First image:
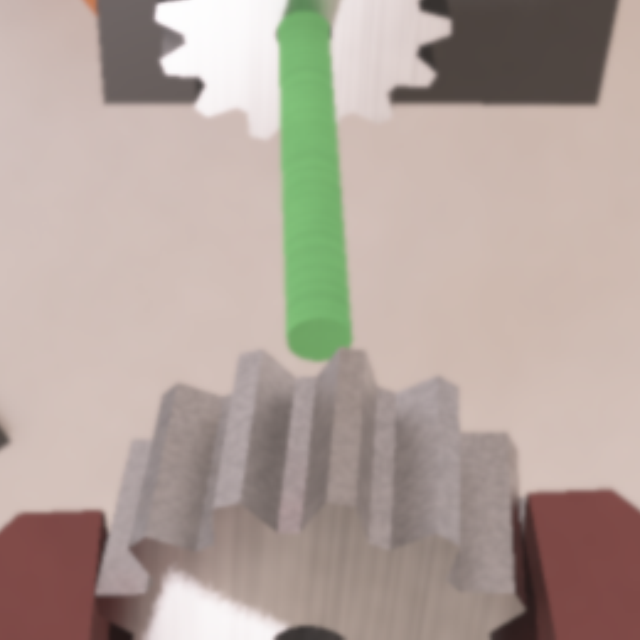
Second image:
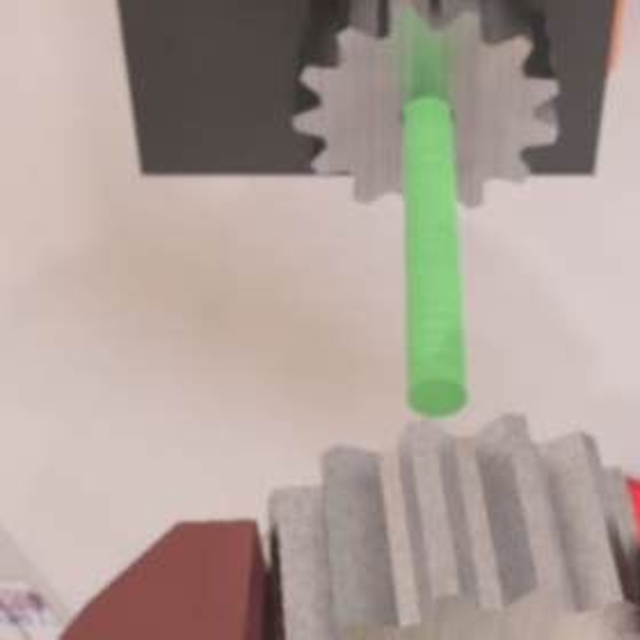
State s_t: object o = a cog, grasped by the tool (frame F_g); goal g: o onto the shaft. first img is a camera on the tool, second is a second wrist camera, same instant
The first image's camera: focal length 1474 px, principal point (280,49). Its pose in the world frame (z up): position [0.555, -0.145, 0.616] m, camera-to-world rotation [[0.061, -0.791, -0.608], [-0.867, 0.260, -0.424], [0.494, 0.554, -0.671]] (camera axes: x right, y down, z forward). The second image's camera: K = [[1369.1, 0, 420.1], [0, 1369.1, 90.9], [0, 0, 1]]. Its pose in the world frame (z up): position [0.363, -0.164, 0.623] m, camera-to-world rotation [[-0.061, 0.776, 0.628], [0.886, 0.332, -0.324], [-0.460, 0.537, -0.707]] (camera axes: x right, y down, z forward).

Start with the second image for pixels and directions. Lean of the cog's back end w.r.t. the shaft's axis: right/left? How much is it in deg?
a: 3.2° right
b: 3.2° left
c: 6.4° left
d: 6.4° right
d
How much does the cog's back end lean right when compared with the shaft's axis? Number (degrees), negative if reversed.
6.4
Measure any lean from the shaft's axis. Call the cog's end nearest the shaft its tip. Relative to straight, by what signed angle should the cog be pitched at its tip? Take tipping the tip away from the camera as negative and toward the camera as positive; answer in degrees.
-6.7°
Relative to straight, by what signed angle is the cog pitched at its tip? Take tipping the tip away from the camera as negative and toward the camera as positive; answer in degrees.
+6.7°
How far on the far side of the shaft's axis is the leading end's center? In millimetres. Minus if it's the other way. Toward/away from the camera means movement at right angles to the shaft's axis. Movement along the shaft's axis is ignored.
-1.5
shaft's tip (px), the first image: (319,340)
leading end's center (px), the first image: (325,494)
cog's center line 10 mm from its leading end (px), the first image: (315,606)
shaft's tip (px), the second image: (437,398)
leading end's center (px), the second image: (442,517)
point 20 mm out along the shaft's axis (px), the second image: (444,596)
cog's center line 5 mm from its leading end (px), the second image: (451,574)
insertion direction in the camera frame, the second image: [-0.02, -0.61, 0.79]
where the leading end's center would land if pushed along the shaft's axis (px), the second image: (437,387)
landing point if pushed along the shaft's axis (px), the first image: (318,351)
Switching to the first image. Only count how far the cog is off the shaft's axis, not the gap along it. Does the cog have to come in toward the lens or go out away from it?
in
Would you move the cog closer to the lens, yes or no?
Yes
